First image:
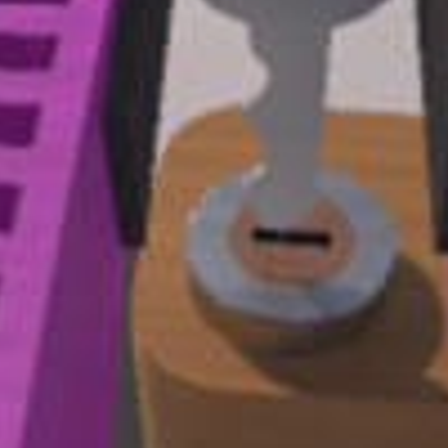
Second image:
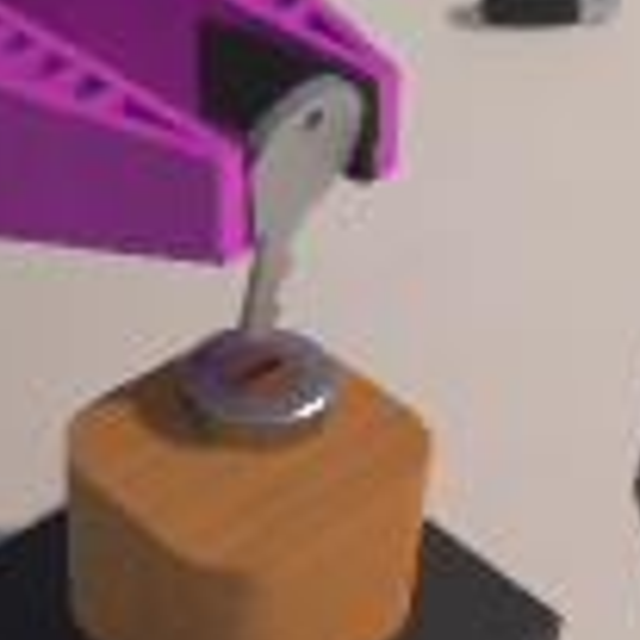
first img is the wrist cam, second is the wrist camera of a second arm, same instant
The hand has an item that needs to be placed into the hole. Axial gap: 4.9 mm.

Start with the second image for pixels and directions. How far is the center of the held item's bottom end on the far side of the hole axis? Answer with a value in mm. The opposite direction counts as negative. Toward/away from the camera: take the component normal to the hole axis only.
+3
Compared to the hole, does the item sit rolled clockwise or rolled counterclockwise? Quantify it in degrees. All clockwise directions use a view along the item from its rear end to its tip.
counterclockwise, 3.6°
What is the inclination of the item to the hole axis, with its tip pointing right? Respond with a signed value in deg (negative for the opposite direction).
-6.1
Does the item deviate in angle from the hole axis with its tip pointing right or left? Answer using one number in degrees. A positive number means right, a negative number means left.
-6.1
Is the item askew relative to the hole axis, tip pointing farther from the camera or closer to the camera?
farther
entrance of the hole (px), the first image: (291, 237)
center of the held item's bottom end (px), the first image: (274, 224)
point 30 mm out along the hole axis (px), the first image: (300, 39)
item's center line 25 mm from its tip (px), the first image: (287, 29)
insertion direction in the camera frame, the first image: [-0.04, 0.80, 0.59]
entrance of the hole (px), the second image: (258, 370)
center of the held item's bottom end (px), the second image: (258, 335)
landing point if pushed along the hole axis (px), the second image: (257, 359)
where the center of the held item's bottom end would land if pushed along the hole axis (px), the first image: (273, 252)
